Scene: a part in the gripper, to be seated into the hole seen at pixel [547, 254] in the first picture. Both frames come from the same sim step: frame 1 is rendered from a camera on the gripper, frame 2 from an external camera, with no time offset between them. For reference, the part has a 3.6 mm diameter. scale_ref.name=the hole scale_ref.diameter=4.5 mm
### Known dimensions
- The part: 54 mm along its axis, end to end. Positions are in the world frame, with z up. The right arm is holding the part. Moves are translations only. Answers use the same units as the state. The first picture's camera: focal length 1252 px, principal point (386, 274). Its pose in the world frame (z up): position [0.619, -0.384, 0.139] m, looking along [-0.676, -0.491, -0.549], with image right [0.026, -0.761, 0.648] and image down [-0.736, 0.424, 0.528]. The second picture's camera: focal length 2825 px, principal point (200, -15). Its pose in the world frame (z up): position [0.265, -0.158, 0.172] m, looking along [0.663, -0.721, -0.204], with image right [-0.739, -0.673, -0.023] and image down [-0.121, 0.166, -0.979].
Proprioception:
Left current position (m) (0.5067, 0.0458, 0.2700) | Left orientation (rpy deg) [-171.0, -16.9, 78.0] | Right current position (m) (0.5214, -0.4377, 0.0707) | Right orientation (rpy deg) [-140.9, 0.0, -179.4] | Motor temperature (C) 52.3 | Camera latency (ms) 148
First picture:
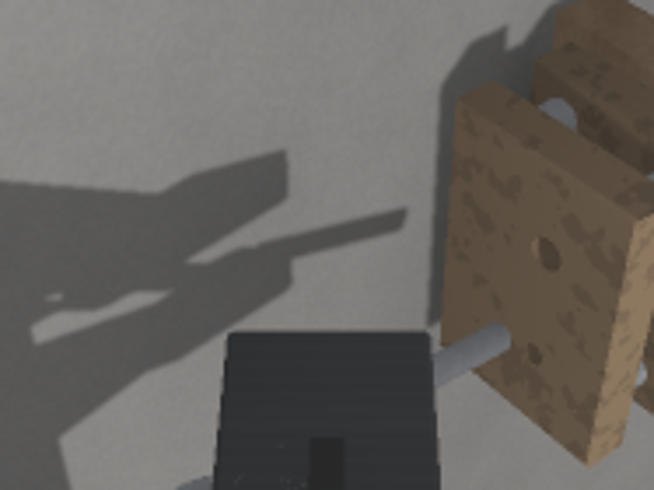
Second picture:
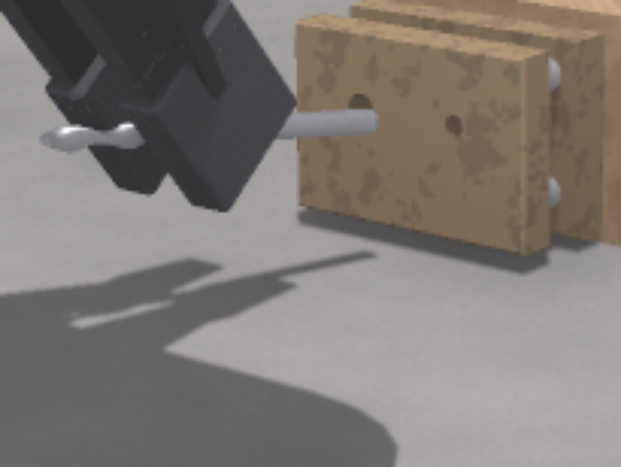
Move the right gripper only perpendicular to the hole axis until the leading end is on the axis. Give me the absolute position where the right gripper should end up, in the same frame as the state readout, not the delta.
(0.5295, -0.4376, 0.0698)
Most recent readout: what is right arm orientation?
[-140.9, 0.0, -179.4]
